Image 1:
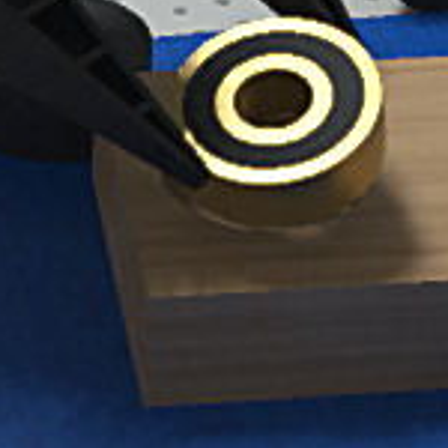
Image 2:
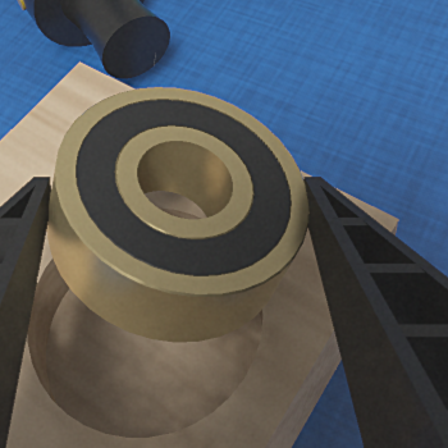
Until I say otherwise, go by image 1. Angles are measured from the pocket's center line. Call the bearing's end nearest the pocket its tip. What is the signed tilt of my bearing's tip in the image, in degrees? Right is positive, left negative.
8°

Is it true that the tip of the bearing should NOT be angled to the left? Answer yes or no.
no

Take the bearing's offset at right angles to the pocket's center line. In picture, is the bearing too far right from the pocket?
Yes

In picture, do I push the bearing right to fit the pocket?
No

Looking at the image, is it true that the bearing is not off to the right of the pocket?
No

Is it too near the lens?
Yes

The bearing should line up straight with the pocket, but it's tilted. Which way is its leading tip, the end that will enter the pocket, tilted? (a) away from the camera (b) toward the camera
a

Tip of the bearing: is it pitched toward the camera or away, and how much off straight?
Away, 18°
